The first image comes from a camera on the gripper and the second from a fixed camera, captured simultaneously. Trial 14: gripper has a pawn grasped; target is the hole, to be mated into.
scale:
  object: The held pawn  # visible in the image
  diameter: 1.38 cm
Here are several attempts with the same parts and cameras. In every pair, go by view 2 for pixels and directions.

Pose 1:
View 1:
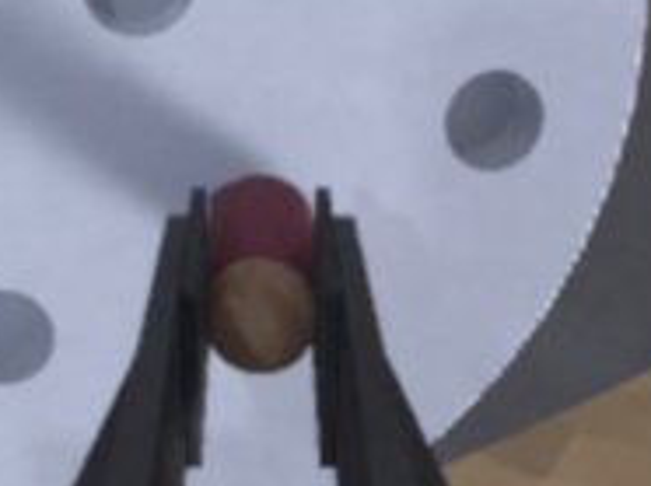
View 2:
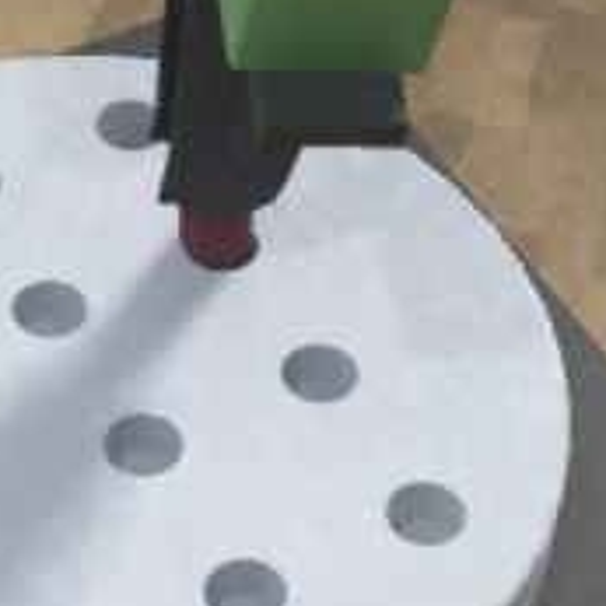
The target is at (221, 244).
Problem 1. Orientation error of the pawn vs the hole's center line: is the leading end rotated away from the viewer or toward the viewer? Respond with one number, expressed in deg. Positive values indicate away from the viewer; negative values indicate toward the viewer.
+9

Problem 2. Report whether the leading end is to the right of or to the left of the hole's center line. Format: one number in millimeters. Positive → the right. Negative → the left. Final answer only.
-1.3

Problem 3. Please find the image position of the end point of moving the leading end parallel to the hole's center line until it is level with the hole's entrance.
(215, 239)

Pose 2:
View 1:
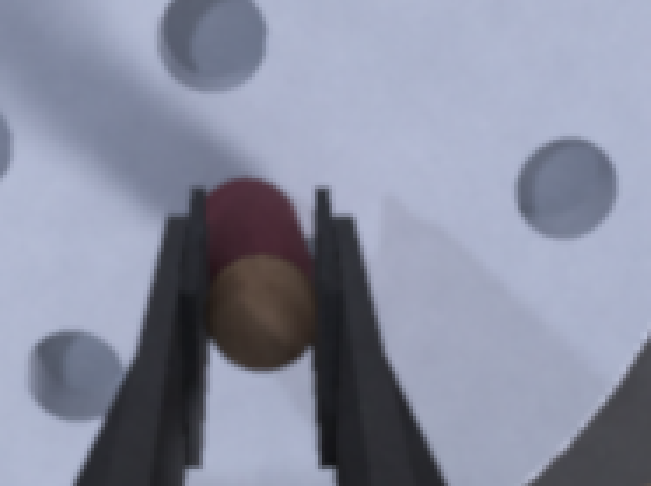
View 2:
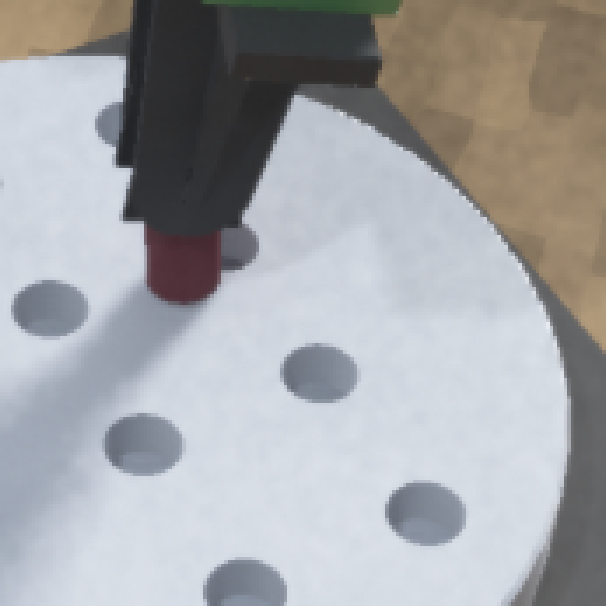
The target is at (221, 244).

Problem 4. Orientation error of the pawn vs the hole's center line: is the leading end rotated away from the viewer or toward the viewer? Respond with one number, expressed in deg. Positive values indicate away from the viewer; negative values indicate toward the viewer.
-3

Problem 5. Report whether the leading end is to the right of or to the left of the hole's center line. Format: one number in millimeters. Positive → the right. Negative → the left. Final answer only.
-6.8

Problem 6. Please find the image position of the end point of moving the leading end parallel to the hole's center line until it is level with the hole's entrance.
(182, 283)

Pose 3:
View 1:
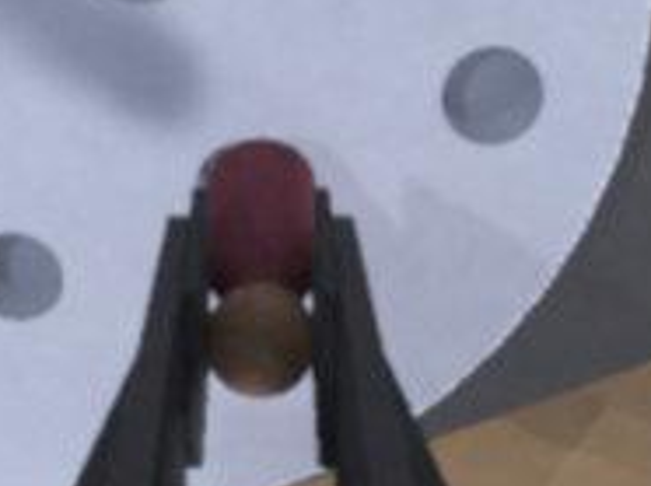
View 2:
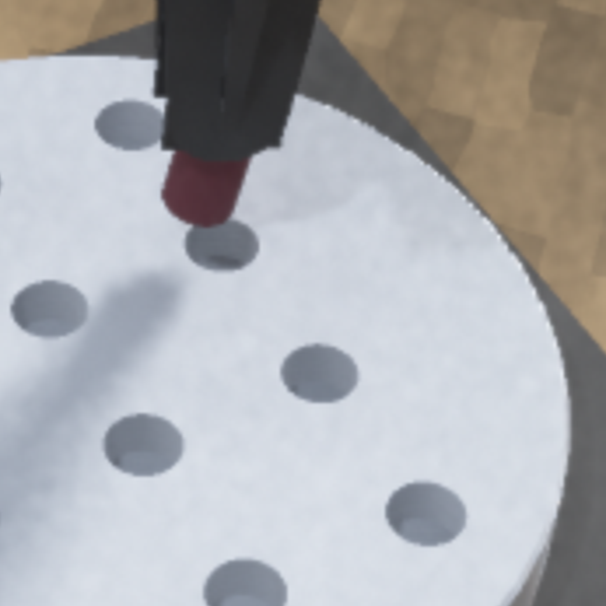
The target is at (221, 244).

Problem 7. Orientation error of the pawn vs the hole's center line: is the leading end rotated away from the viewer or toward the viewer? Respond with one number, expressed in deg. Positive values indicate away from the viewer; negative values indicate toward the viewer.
-1

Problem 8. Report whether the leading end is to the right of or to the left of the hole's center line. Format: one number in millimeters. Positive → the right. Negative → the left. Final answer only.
-4.9

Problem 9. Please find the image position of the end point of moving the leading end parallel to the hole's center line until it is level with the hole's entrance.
(195, 237)

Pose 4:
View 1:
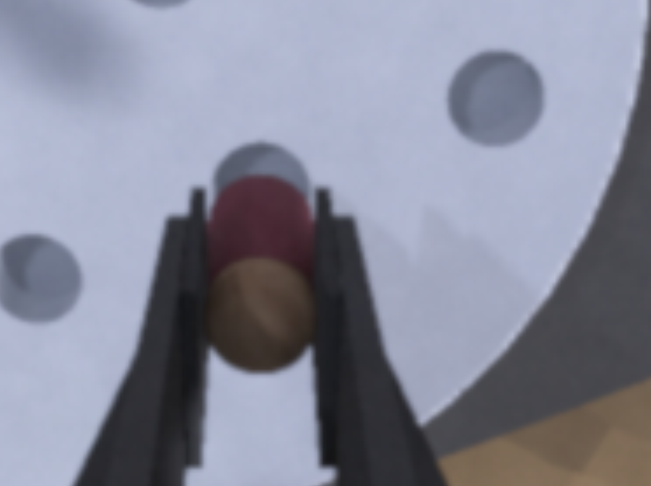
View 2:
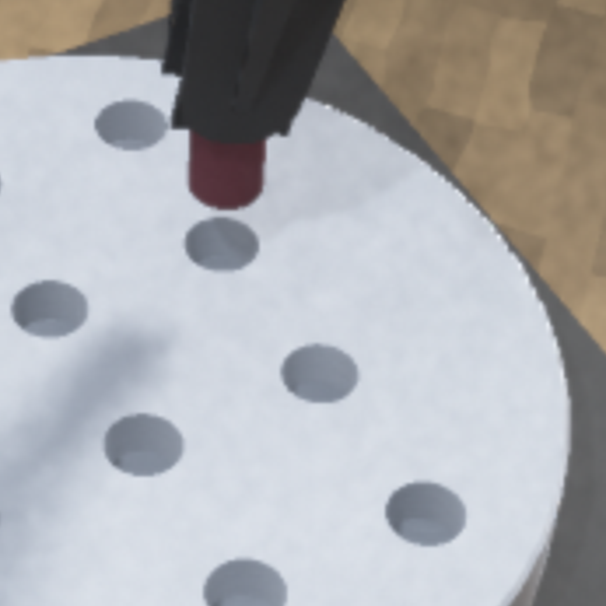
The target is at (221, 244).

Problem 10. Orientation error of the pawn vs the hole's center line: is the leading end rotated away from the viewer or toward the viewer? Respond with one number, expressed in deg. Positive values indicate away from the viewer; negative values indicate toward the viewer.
0

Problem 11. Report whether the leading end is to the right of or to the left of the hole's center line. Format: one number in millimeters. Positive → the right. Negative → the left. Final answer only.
0.0

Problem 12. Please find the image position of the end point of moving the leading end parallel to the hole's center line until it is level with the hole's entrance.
(221, 244)
